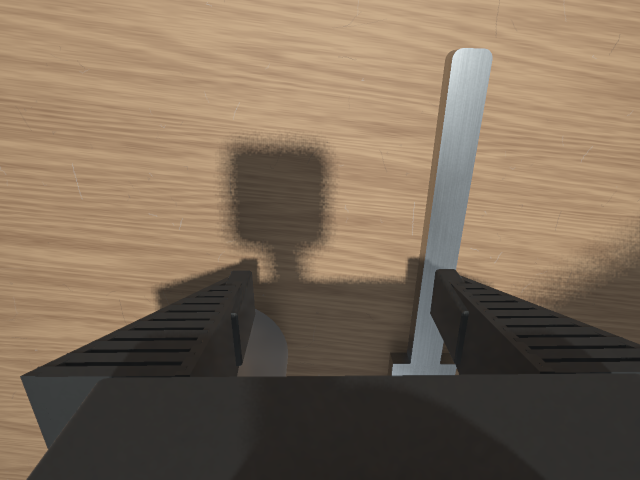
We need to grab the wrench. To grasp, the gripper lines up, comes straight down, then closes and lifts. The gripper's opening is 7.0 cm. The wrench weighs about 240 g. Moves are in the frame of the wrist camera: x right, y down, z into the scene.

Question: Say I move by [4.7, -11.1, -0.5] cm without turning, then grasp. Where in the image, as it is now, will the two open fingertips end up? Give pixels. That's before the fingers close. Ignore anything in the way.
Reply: [376, 3] and [560, 2]

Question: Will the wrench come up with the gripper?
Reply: No
